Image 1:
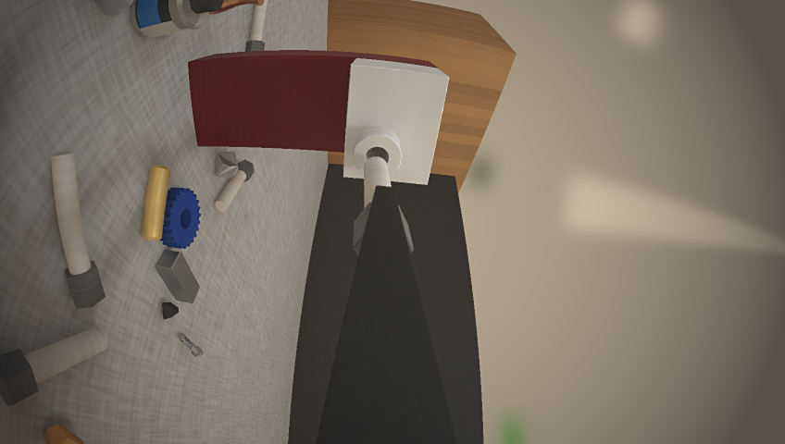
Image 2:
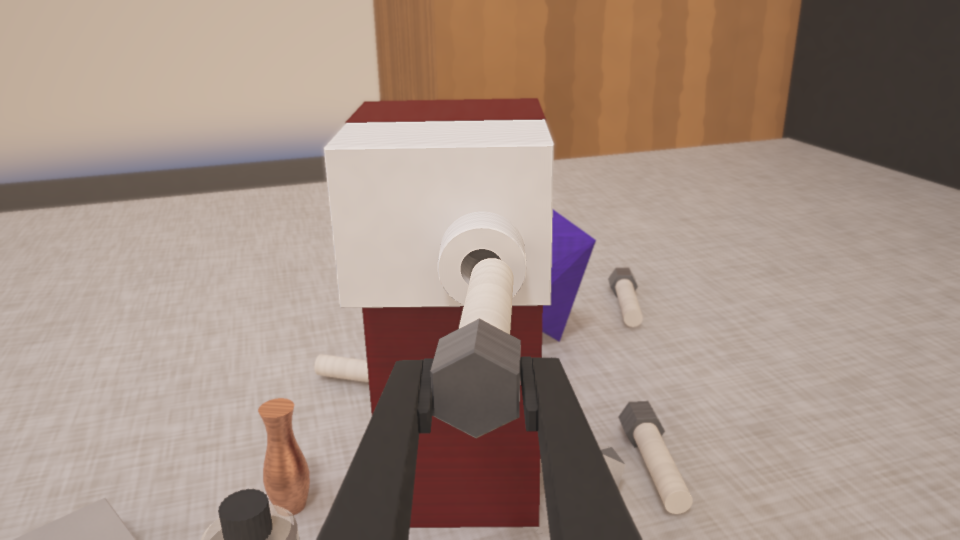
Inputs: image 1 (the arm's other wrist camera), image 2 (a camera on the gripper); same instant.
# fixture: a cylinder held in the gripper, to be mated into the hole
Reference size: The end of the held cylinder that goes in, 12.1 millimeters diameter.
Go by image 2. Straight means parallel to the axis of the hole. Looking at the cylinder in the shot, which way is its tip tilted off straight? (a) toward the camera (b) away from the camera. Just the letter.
b
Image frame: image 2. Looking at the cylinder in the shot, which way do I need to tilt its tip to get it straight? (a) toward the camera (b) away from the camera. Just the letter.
a
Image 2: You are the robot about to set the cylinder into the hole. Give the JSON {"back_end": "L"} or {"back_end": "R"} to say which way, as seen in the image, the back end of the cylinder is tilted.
{"back_end": "L"}
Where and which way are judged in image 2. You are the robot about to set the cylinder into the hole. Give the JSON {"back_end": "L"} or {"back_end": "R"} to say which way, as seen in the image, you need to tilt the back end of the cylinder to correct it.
{"back_end": "R"}
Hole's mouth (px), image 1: [377, 157]
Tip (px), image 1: [375, 167]
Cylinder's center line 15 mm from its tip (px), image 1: [376, 180]
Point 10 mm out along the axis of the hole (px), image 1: [376, 166]
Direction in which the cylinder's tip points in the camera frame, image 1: [-0.08, -0.56, 0.82]
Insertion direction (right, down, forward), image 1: [-0.02, -0.60, 0.80]
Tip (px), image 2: [492, 278]
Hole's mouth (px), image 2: [482, 269]
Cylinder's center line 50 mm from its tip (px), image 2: [480, 359]
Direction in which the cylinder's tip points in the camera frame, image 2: [0.07, -0.34, 0.94]
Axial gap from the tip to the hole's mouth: 6.0 mm
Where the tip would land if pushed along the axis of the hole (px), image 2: [492, 270]
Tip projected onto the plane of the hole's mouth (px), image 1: [375, 162]
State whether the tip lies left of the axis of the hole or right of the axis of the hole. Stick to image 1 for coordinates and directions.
Left
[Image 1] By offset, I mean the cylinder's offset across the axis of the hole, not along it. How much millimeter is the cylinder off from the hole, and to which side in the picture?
0.6 mm to the left
